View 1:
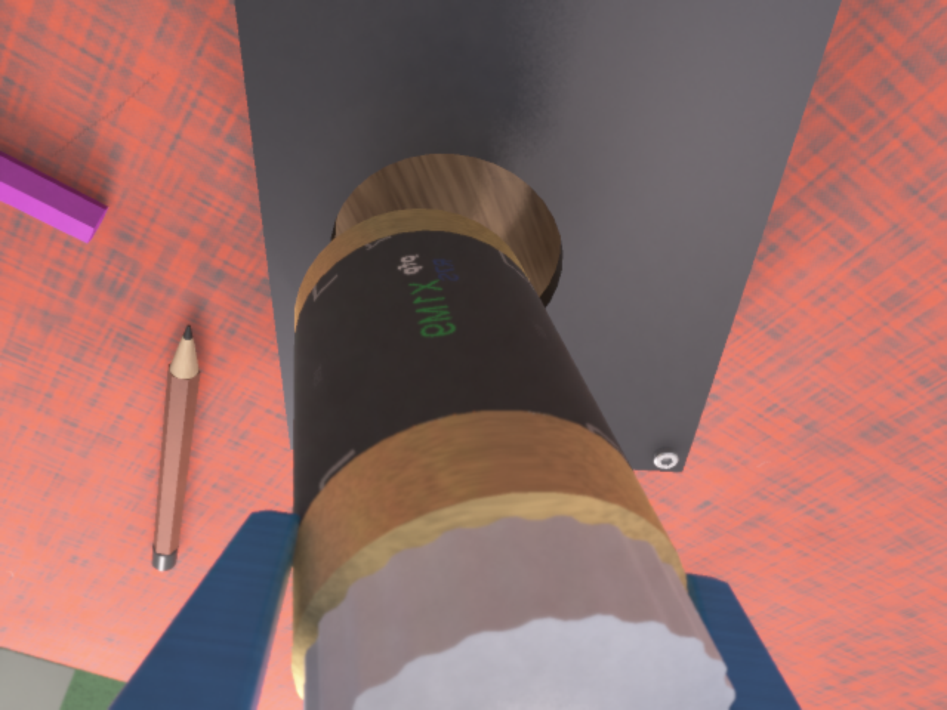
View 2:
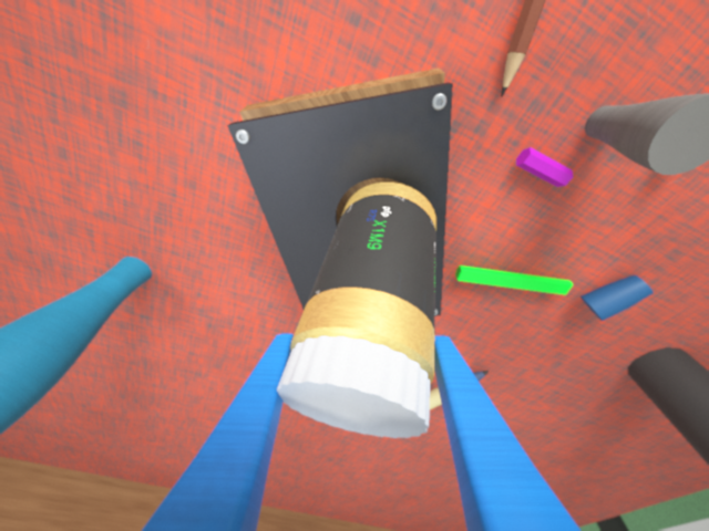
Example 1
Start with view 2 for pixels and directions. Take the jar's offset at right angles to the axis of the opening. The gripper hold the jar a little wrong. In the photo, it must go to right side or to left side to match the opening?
Left side
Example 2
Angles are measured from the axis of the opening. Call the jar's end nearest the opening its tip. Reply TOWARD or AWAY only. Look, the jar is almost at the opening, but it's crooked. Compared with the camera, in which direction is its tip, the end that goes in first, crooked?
TOWARD
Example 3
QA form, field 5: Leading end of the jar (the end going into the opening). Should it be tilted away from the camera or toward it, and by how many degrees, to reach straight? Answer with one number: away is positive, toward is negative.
7°
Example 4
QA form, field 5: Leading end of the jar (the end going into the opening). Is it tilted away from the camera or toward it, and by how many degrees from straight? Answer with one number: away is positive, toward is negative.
-7°
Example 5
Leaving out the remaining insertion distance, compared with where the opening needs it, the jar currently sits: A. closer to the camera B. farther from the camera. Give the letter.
A
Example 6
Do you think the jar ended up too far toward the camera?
Yes
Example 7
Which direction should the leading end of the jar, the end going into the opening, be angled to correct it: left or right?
left
